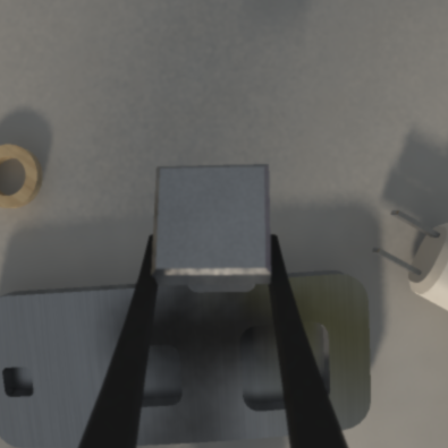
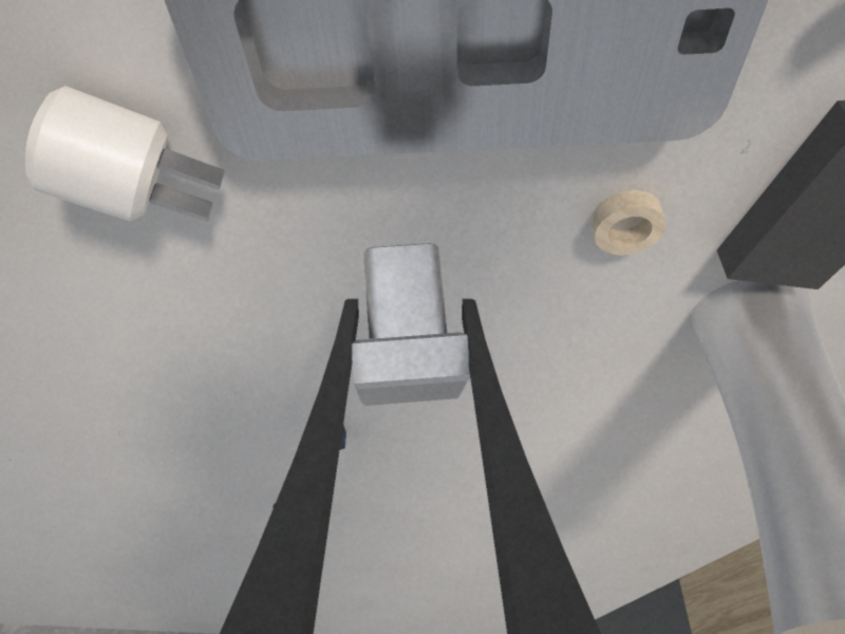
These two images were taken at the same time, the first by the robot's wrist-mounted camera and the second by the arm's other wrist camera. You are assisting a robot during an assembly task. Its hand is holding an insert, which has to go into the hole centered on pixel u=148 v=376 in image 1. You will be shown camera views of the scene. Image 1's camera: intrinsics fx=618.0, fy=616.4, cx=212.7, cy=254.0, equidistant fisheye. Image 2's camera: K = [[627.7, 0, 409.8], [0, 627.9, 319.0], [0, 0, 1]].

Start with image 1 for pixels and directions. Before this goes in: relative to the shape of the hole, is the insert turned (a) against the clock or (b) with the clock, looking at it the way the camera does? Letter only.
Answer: b
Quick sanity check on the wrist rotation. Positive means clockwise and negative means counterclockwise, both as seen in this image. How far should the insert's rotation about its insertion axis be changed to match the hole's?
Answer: -4°
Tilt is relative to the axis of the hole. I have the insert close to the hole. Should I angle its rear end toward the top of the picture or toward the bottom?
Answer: Bottom
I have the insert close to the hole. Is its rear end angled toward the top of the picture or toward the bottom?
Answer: Top
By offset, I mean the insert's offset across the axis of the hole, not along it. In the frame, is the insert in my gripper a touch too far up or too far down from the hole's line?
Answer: up
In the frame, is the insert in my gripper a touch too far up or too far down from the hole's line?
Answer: up
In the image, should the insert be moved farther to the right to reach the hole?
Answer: No
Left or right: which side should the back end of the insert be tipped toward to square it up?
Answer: Right
